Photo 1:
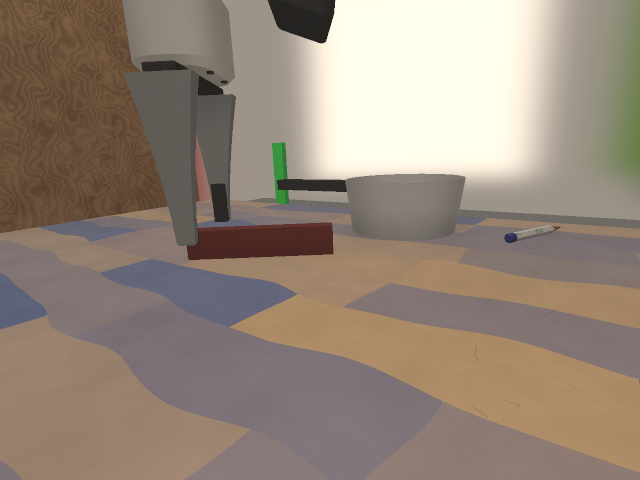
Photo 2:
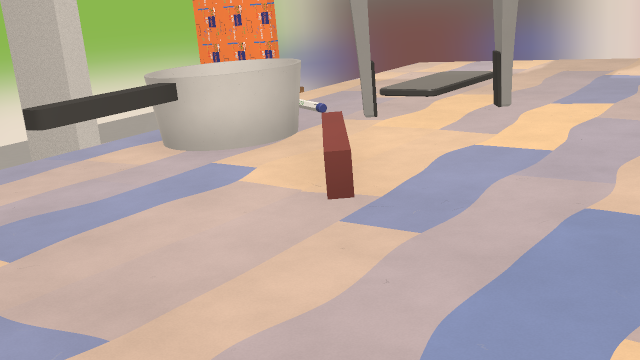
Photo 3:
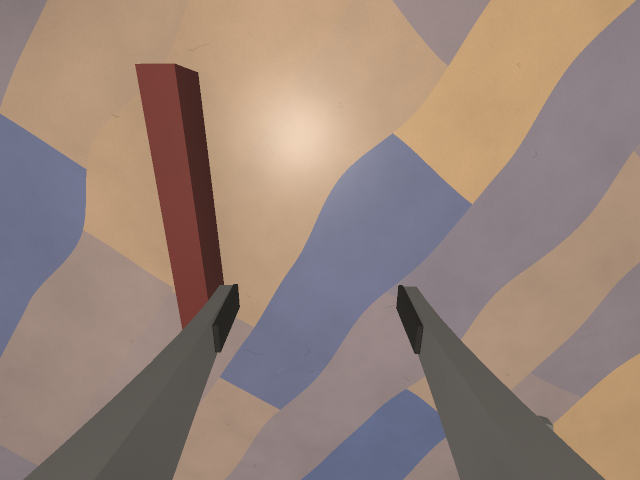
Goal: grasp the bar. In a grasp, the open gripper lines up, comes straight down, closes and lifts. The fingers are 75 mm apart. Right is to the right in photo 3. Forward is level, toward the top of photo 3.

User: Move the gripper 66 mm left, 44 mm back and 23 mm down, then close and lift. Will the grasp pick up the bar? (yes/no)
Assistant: yes
